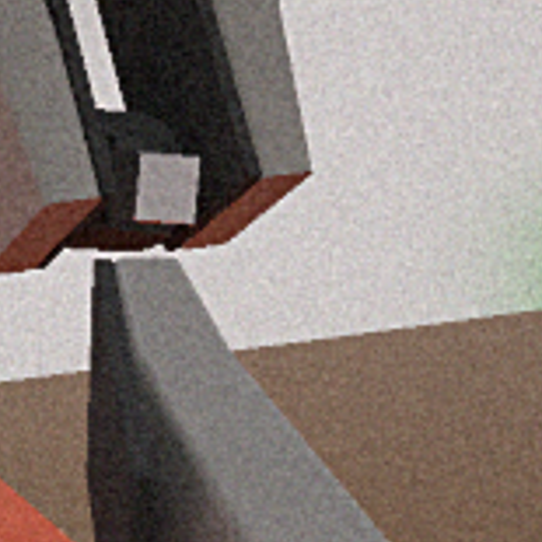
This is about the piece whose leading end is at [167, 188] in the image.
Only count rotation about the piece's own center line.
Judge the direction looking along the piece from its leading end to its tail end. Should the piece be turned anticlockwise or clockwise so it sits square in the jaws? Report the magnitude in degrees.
10° anticlockwise
